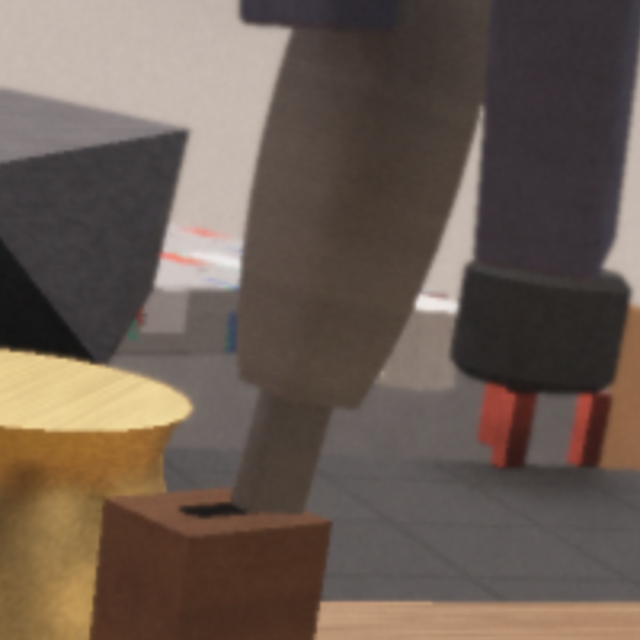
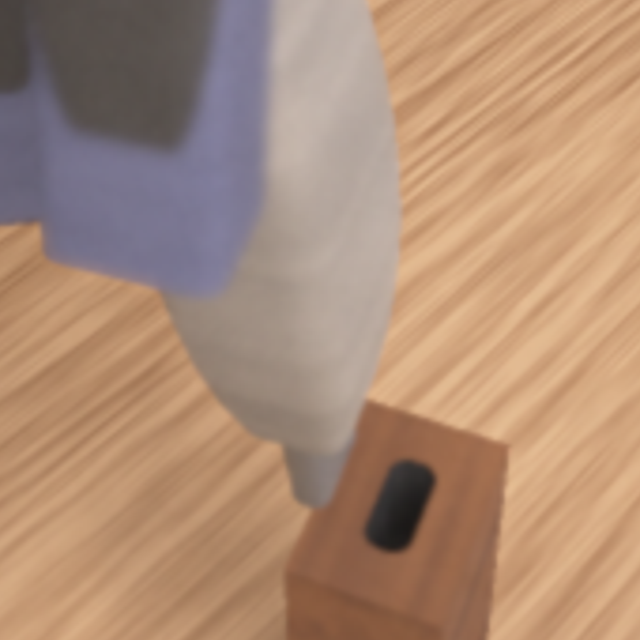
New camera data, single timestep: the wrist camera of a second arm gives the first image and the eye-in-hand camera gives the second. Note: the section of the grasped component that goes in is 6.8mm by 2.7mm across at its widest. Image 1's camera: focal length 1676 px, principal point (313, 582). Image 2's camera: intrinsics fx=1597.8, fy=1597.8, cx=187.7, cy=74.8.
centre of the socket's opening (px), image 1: (219, 509)
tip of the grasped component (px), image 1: (266, 508)
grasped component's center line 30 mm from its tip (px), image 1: (372, 121)
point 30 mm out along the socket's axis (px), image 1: (269, 124)
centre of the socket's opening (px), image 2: (400, 505)
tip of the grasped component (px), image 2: (324, 465)
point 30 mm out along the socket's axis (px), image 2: (414, 188)
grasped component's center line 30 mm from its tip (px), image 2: (271, 185)
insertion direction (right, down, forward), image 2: [0.06, 0.76, 0.65]
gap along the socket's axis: 1.7 mm
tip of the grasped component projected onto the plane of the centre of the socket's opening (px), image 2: (324, 479)
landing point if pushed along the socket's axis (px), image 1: (264, 528)
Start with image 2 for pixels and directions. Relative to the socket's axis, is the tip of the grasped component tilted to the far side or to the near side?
far side
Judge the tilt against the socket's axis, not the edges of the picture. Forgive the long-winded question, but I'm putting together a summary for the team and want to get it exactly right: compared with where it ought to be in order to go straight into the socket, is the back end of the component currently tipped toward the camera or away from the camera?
Toward
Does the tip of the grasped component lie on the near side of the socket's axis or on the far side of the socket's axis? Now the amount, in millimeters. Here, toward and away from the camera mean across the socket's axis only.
far side, 1.8 mm
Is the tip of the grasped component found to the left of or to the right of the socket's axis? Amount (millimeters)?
left, 5.1 mm
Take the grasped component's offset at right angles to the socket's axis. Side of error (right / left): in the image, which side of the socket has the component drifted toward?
Left
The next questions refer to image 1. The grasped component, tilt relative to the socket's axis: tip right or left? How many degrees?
left, 7°
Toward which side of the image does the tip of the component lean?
Left
